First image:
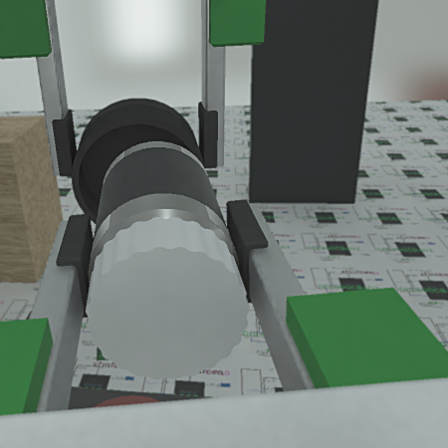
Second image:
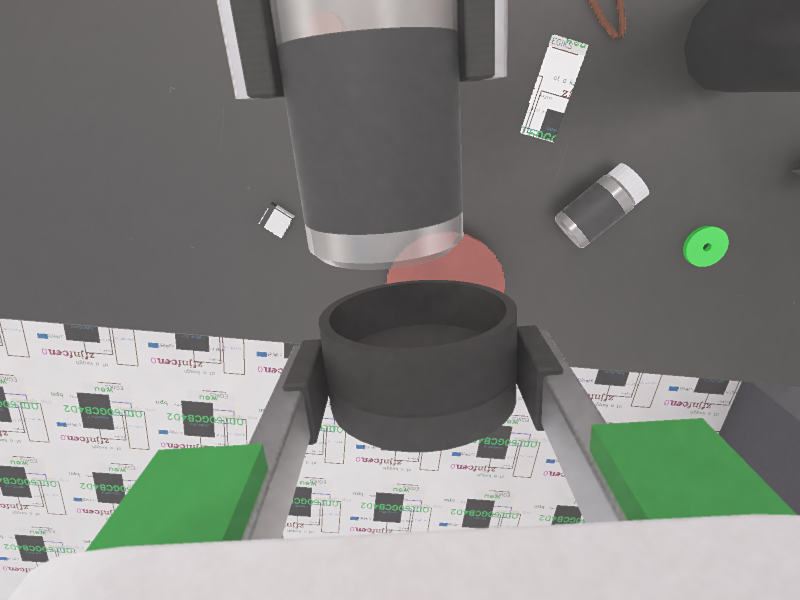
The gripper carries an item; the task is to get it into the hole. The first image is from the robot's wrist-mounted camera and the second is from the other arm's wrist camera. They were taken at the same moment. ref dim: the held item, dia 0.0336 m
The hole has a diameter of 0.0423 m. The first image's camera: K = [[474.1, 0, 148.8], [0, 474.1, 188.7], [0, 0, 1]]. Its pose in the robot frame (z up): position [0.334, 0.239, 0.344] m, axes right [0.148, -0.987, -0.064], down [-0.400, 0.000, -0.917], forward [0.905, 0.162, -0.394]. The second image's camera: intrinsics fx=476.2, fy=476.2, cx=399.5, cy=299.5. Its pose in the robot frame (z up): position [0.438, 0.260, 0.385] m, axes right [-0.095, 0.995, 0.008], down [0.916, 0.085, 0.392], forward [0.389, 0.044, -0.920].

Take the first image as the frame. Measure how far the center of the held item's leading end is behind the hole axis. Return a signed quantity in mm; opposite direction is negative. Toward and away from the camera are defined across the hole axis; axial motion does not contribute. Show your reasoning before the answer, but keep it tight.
The first image: leading end at (156, 190), hole at (138, 181)
The second image: leading end at (386, 247), hole at (416, 309)
Let g be the gap along the axis, d the offset away from the first image's camera, and s the offset to the right in the first image
s ≈ 5.6 mm
In the first image it looks 2.9 mm out along the axis: 0.43 g + 0.9 d - 0.04 s = 2.9
In the second image it looks 14.2 mm out along the axis: 0.93 g + 0.36 d = 14.2
Solving: g = 17.1 mm, d = -4.7 mm
So: -4.7
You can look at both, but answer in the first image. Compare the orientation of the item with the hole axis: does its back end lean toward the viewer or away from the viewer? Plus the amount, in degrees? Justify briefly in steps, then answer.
If it were straight, the item would be seen about 27° from end-on
It's seen about 24° from end-on
Its back end leans 27 - 24 = 3° toward the viewer, so its leading end points away from the viewer
So: 3° toward
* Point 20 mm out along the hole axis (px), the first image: (139, 209)
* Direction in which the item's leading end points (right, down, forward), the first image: [-0.02, -0.40, 0.92]
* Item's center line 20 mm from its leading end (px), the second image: (378, 152)
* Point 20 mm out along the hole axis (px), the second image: (411, 227)
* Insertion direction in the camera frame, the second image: [0.08, 0.94, 0.34]
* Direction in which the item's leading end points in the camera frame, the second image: [0.08, 0.92, 0.39]
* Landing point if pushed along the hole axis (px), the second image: (393, 318)
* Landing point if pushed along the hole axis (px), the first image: (154, 168)
